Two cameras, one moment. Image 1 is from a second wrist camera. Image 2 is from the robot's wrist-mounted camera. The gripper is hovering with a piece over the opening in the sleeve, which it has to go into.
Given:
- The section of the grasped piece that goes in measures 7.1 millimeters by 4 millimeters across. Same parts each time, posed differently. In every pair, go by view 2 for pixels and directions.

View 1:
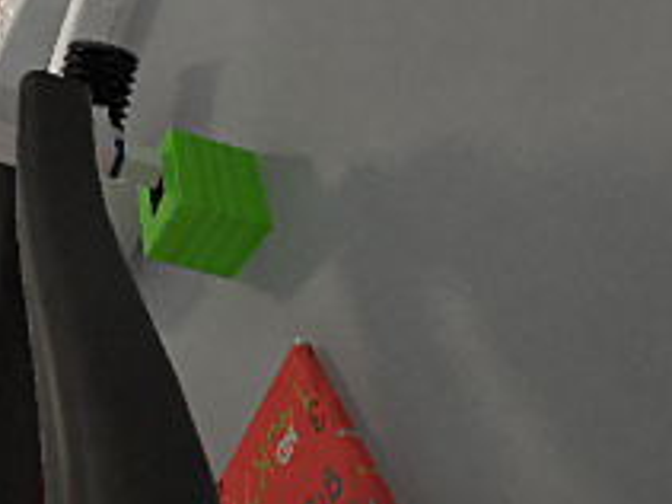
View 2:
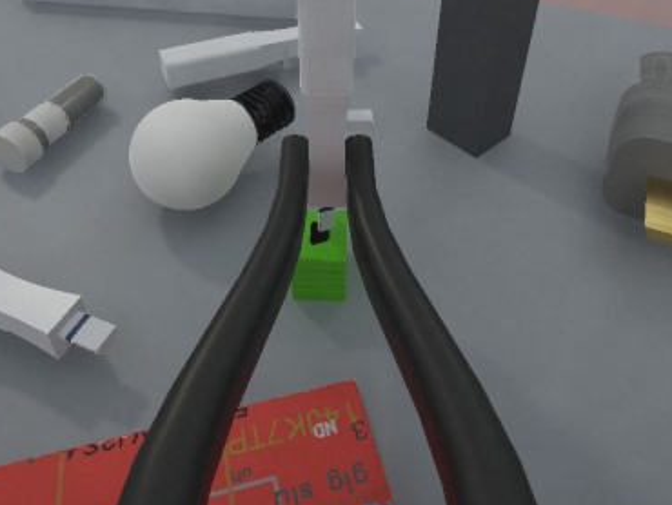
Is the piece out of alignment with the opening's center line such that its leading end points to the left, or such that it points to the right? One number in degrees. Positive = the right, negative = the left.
0
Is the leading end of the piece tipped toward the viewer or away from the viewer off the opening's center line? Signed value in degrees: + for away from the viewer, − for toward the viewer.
0
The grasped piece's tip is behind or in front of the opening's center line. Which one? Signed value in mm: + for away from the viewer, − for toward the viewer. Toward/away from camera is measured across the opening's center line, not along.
4
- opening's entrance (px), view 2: (319, 233)
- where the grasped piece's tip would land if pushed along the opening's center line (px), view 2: (326, 222)

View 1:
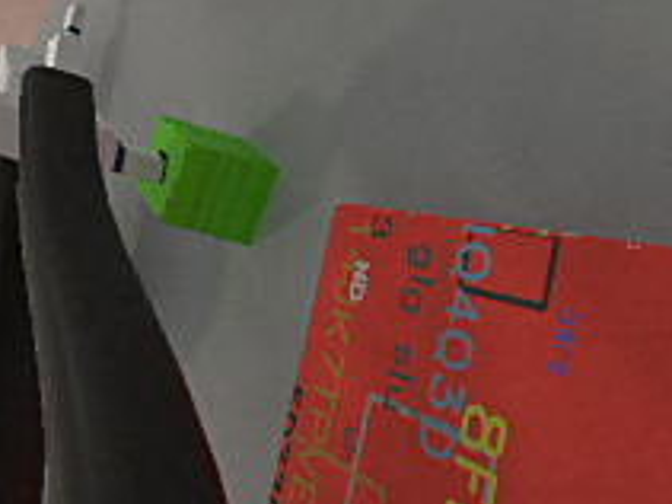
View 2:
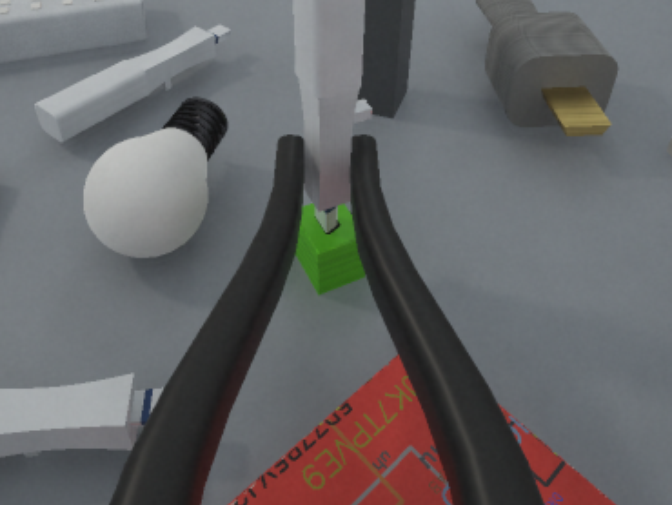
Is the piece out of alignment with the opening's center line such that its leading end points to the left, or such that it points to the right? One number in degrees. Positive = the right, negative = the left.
0
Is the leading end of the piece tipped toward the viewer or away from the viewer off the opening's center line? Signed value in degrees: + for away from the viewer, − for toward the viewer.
0
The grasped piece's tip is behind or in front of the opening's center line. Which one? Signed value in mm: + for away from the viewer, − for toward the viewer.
0
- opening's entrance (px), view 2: (328, 222)
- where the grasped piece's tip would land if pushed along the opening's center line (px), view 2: (327, 222)

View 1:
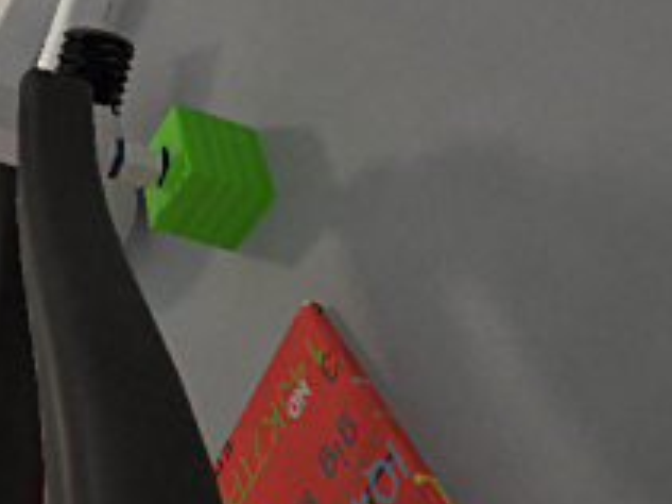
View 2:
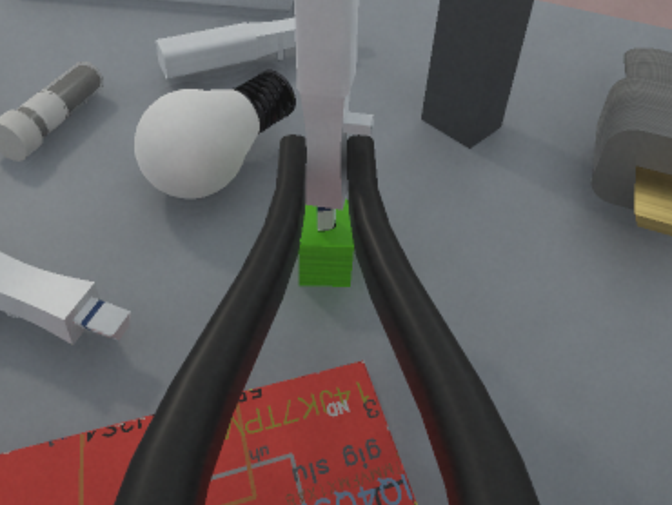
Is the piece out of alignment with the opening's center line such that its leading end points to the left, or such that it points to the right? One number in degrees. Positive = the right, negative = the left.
2
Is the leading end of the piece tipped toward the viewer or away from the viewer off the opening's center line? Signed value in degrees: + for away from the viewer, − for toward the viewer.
-1
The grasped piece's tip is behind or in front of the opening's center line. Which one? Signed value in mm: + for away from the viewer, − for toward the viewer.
-1
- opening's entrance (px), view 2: (326, 220)
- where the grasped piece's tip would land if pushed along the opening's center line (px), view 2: (327, 224)

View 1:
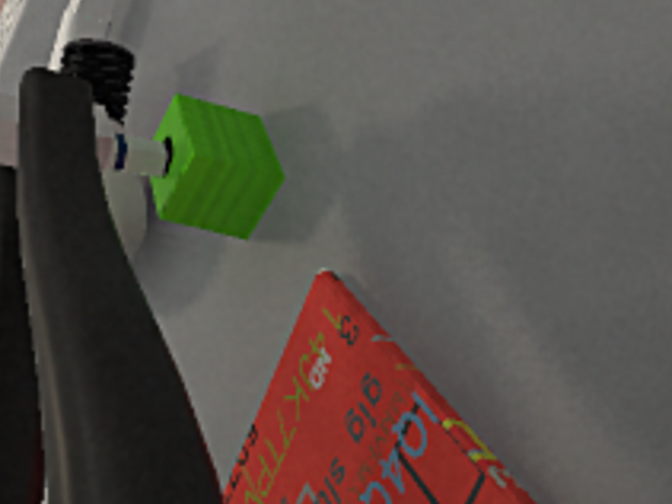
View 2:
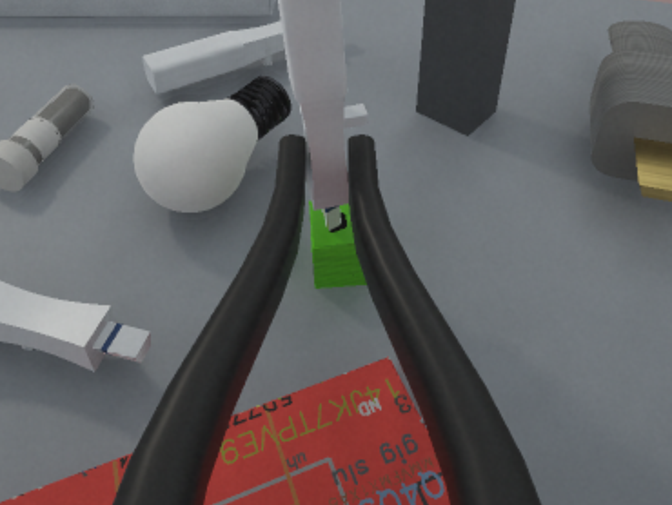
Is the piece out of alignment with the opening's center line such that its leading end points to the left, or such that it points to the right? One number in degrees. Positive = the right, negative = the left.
3
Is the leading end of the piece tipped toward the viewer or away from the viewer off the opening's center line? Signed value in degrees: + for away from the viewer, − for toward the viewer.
2
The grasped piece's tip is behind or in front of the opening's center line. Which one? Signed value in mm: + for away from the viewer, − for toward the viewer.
0
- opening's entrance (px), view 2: (337, 220)
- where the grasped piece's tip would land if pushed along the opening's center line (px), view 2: (332, 220)

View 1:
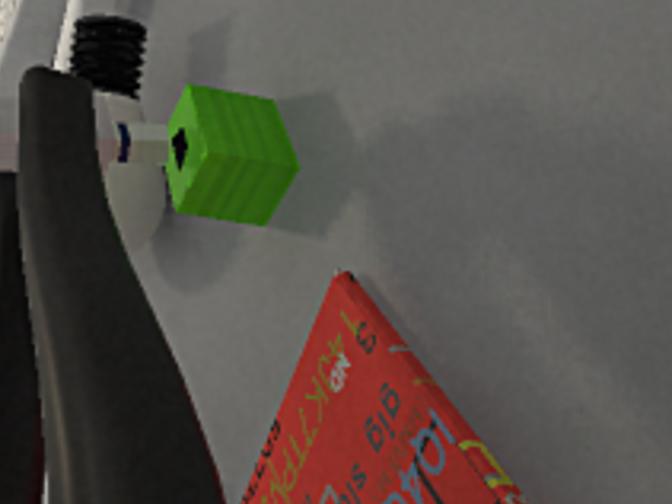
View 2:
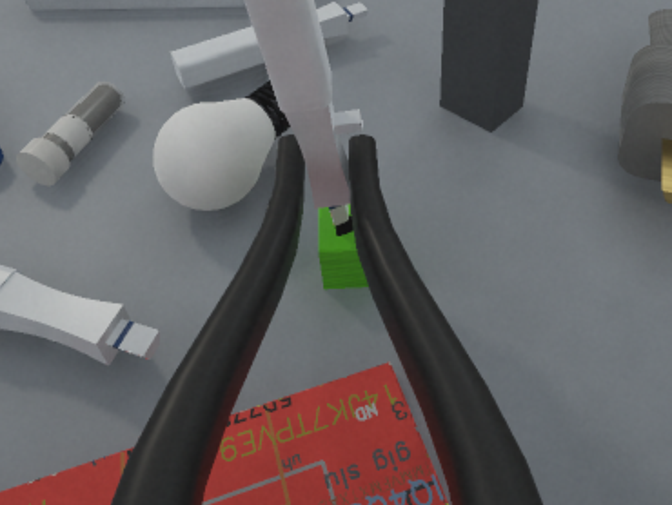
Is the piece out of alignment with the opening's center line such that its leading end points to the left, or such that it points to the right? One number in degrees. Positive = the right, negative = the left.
6
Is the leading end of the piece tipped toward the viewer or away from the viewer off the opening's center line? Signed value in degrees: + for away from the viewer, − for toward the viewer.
4
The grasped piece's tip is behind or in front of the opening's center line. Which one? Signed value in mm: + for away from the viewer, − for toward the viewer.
2
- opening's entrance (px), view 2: (344, 224)
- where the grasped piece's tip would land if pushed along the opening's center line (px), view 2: (341, 219)
